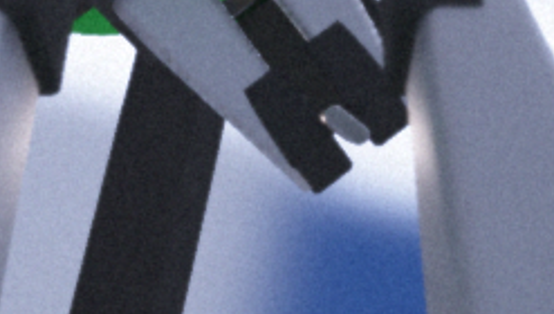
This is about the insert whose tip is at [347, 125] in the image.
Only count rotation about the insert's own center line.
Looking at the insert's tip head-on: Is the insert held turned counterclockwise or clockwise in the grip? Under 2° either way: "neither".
Counterclockwise
